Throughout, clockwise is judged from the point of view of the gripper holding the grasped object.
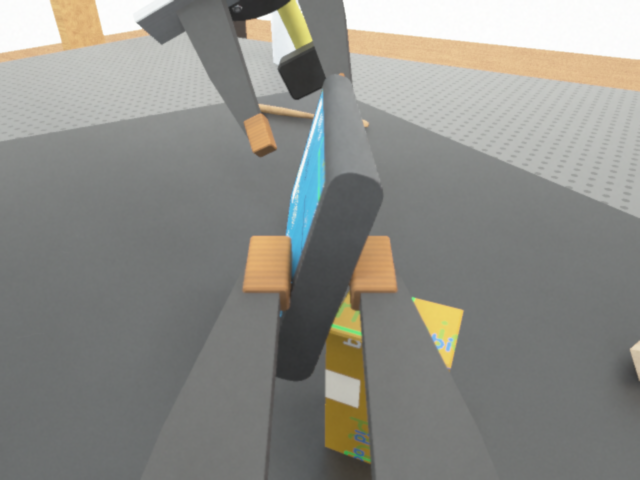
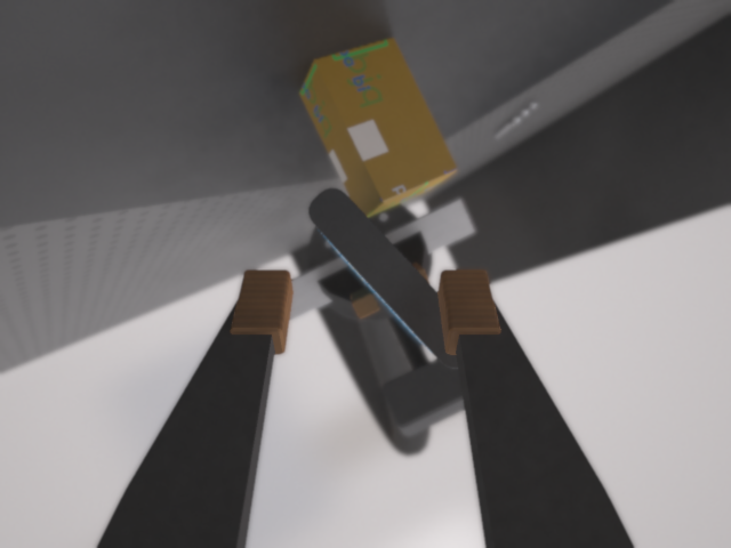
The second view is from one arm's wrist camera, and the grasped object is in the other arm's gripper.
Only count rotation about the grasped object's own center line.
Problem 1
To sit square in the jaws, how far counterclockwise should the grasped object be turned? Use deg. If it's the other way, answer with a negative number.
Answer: +16.7
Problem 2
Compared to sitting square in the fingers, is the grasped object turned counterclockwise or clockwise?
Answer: clockwise
